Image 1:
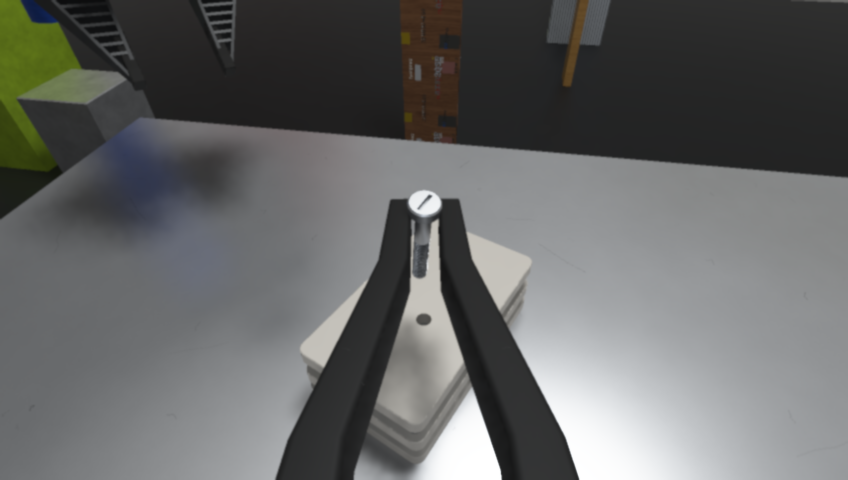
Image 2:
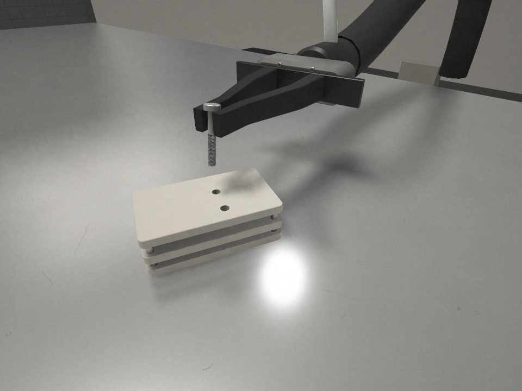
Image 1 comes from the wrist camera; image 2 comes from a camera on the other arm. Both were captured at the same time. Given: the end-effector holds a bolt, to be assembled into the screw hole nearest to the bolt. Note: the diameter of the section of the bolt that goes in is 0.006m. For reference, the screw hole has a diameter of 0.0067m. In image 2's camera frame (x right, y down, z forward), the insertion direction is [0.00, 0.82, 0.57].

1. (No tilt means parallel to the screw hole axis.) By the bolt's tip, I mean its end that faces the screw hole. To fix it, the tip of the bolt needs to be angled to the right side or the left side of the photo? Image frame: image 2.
It needs to be angled to the right side.

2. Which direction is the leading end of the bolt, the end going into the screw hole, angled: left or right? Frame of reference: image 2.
left

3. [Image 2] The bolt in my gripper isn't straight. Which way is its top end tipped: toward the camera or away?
Away from the camera.

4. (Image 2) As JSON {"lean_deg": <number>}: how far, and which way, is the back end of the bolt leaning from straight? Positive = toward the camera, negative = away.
{"lean_deg": -11}

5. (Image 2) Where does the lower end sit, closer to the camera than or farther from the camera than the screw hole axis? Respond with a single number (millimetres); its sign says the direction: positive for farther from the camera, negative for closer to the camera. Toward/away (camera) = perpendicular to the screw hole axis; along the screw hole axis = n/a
-3.4

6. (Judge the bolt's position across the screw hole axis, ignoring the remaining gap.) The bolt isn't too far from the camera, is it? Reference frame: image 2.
No, it isn't.
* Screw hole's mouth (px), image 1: x=423, y=319
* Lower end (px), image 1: x=419, y=272
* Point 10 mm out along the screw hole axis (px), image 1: x=423, y=304
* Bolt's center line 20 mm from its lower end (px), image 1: x=421, y=243
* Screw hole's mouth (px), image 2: x=216, y=191
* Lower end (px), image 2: x=211, y=165
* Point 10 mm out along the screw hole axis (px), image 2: x=215, y=180
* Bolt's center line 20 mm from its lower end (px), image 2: x=211, y=137
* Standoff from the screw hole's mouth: 25.4 mm
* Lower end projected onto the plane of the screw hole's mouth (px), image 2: x=214, y=194
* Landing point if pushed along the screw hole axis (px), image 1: x=420, y=313

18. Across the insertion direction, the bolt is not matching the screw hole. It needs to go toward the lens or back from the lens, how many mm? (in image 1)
Toward the lens, 3.2 mm.
